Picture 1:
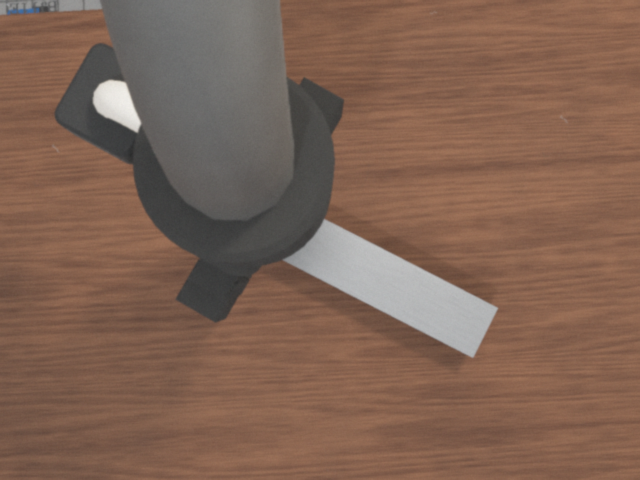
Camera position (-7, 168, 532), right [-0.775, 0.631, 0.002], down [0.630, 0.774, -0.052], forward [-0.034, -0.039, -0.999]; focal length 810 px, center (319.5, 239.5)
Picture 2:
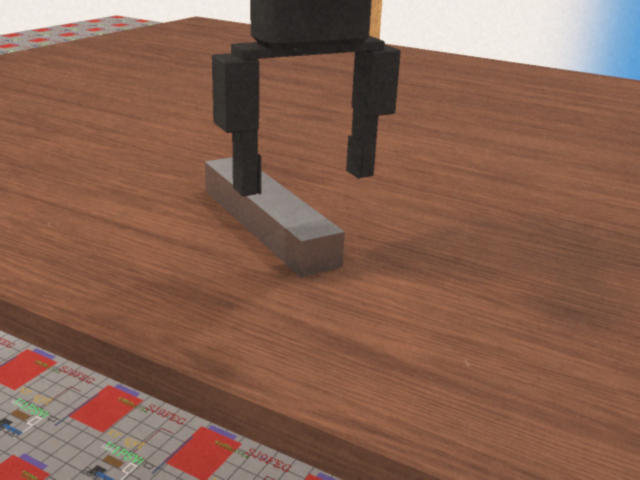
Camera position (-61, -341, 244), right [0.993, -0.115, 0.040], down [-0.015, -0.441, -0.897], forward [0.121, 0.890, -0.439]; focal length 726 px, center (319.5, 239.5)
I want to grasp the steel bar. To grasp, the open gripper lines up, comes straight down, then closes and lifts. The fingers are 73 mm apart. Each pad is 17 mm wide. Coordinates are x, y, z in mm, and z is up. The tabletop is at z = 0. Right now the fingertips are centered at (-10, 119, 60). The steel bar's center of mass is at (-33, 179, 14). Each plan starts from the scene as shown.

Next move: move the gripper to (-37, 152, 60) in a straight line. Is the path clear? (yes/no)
yes

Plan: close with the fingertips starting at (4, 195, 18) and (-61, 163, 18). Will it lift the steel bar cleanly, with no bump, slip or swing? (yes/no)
yes

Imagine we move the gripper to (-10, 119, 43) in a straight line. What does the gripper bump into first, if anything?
Nothing
